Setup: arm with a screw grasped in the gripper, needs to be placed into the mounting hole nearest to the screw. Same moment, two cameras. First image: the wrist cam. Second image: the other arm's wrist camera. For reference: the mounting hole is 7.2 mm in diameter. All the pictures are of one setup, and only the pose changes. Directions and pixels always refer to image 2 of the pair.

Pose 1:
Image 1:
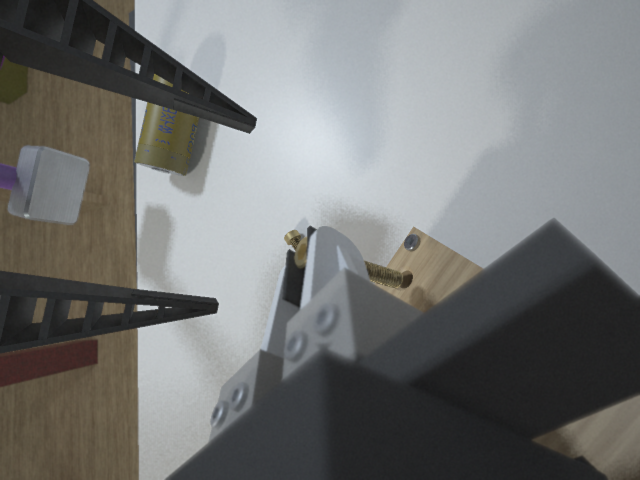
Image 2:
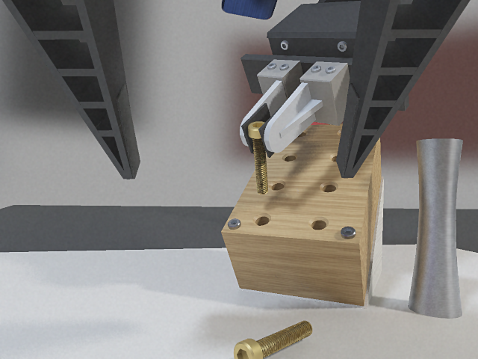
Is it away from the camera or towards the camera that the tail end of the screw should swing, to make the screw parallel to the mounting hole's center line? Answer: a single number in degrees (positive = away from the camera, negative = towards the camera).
0
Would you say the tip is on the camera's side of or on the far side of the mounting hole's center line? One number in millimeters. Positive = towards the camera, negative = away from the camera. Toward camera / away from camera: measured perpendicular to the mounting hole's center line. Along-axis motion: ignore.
-8

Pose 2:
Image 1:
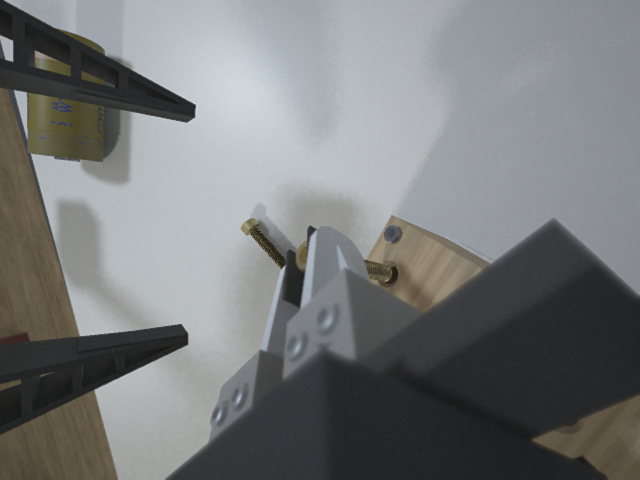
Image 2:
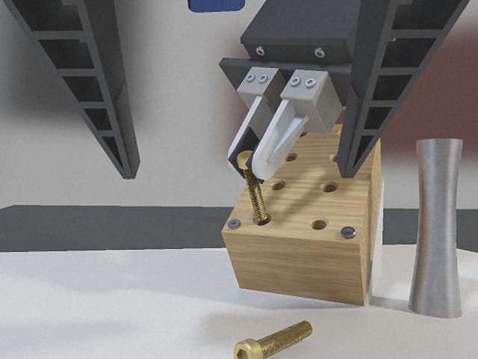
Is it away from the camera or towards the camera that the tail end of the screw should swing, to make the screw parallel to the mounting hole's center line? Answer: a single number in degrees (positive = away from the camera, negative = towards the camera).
0
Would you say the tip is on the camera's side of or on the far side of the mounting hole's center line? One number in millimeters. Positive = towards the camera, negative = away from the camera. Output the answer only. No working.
0

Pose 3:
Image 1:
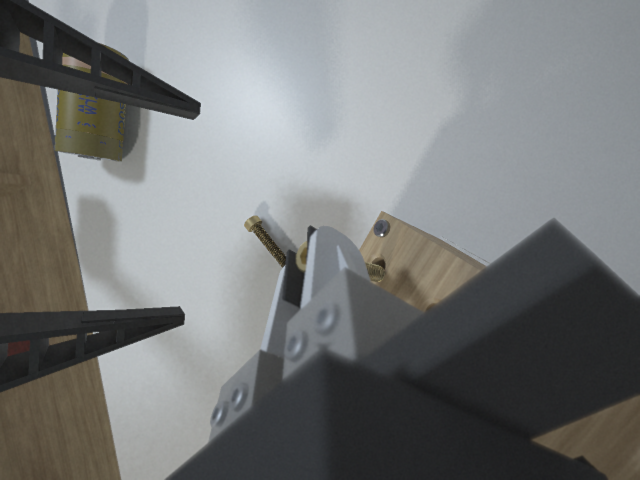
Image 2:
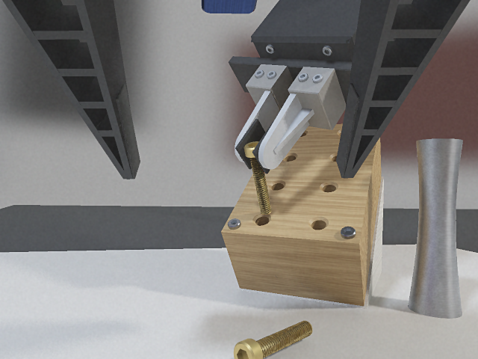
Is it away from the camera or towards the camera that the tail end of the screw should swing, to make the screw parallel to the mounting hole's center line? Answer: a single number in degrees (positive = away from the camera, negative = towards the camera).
-8
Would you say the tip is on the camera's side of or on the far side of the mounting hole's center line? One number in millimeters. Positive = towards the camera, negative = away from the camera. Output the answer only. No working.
-3
